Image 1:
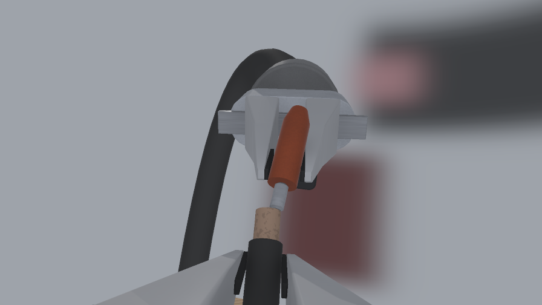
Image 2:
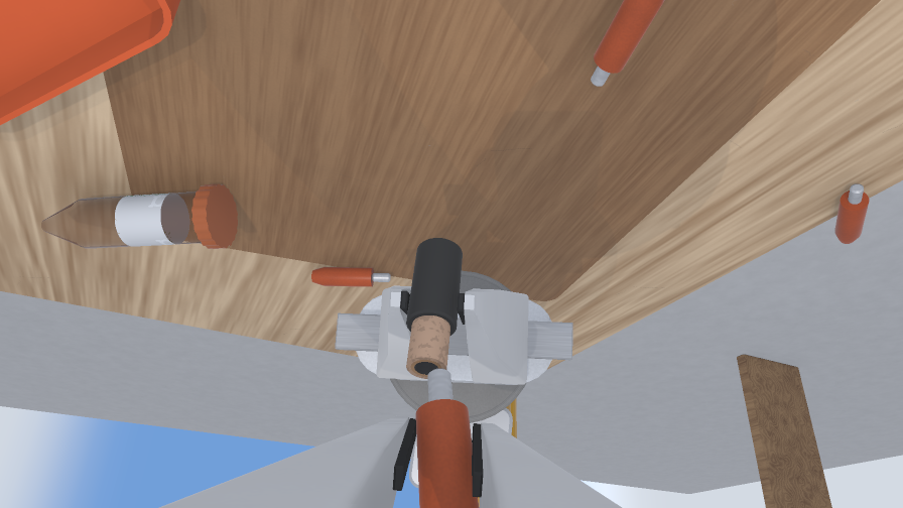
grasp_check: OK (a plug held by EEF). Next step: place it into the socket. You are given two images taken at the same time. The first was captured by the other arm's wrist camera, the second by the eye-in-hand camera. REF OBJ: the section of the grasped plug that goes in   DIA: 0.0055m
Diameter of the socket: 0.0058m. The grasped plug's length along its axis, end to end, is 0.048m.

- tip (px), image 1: (276,210)
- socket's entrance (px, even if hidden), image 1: (268,211)
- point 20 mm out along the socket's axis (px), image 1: (272,164)
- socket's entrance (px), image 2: (426,368)
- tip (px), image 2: (439,372)
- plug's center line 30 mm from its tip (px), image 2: (448,495)
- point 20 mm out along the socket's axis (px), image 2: (417,448)
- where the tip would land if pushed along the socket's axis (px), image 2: (439,371)
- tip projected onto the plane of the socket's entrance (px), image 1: (276,211)

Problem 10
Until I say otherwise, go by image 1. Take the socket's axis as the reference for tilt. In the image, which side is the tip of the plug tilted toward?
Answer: Left

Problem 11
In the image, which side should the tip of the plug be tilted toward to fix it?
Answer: Right

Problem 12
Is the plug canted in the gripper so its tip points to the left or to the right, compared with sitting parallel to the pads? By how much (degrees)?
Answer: left, 8°

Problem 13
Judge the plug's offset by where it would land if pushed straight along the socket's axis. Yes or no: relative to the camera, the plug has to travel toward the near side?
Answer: No

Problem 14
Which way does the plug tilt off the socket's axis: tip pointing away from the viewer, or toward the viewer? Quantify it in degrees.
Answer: toward, 3°

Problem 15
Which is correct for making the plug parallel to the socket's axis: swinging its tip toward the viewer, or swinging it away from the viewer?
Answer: away

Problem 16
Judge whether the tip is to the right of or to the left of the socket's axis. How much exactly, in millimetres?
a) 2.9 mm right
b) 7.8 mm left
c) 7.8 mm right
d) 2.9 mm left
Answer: a

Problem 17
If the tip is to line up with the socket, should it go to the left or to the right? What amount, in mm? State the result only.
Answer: left, 2.9 mm

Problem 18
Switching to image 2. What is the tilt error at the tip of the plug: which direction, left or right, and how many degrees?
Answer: Left, 8°
